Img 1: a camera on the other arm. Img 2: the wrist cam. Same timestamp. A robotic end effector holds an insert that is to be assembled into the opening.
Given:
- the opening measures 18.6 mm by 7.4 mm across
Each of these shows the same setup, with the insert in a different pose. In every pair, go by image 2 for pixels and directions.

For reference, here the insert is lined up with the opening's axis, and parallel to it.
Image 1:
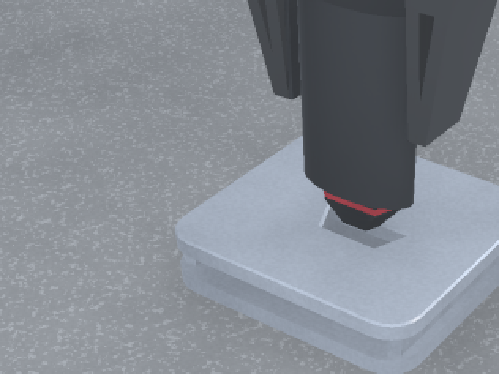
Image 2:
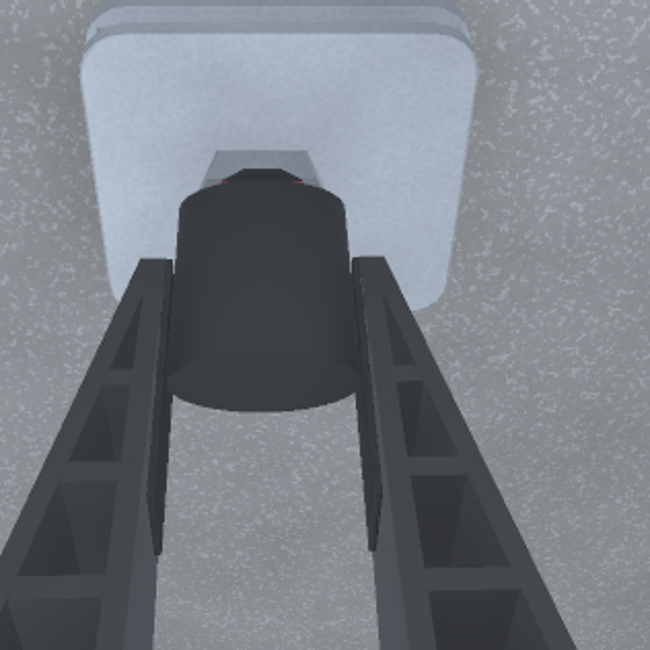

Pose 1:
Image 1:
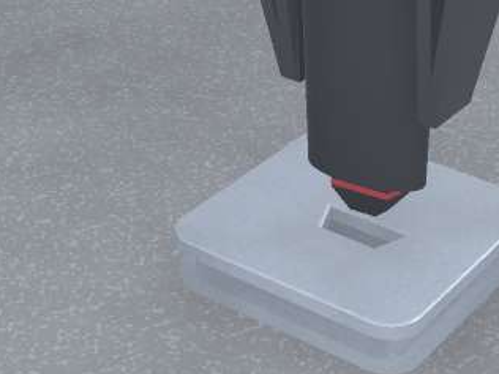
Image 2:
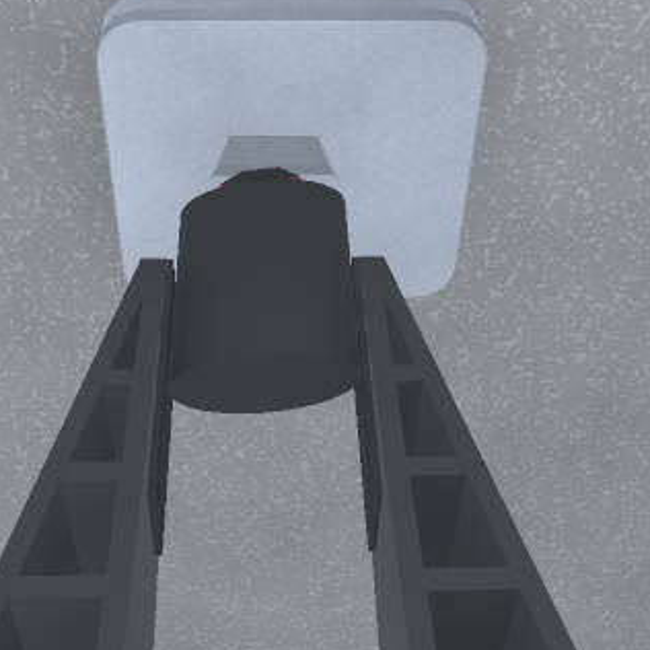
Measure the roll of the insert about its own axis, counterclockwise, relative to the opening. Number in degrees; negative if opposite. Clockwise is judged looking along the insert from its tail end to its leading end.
7.2

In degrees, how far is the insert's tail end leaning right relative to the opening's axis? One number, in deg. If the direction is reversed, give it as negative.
0.0

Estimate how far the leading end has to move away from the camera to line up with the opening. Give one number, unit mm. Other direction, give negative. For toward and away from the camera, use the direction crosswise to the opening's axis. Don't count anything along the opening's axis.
0.1

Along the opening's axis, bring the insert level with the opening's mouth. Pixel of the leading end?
(262, 158)

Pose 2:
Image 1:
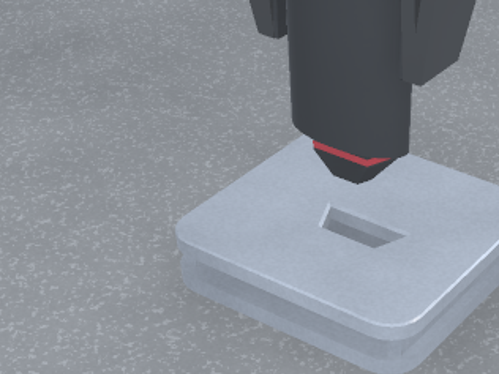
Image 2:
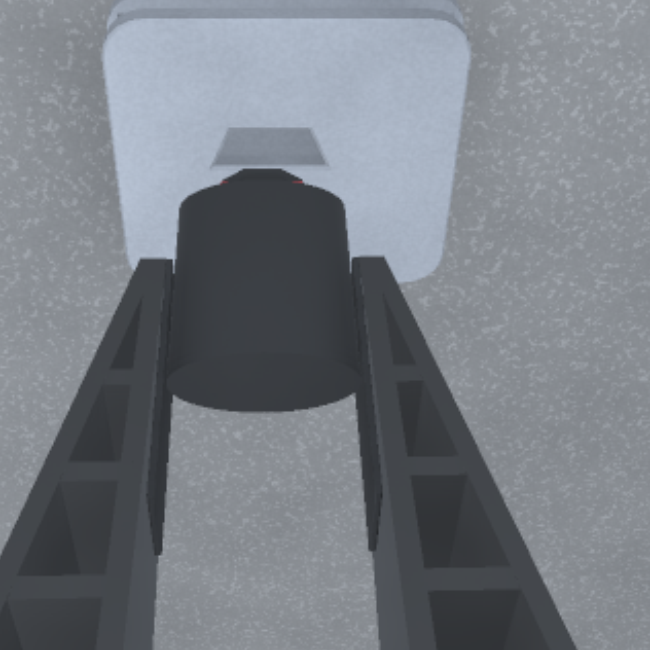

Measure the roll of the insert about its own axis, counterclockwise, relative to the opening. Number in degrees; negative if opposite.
0.0

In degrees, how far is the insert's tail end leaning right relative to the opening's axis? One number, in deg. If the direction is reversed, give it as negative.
0.0

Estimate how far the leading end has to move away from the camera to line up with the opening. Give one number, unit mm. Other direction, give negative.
4.8

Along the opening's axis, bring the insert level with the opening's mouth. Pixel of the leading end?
(261, 124)

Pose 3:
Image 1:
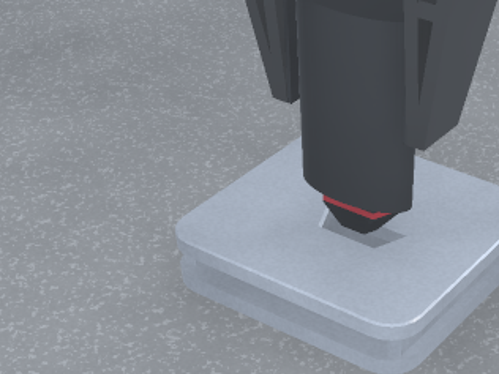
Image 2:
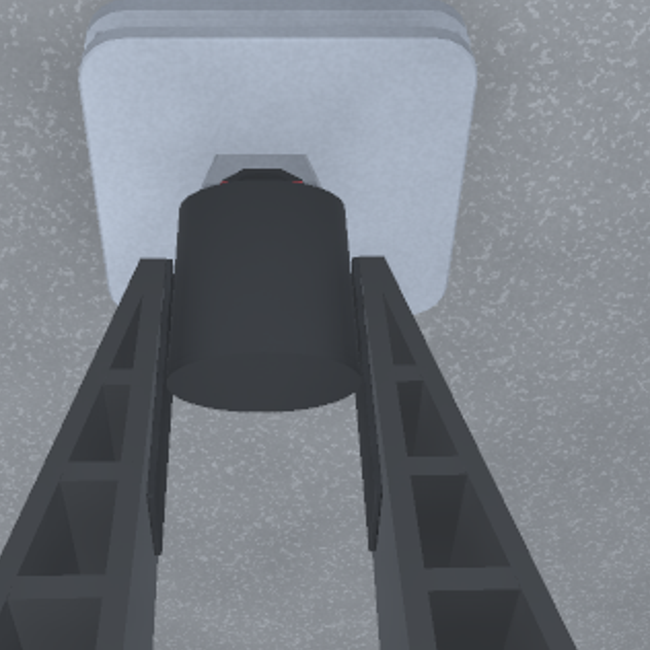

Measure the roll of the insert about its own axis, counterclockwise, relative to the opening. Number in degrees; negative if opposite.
0.0

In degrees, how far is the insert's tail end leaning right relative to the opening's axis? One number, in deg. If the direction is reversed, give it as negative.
-0.1

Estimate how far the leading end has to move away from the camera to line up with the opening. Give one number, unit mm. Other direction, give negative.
0.3

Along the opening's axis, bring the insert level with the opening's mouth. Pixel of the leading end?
(262, 175)
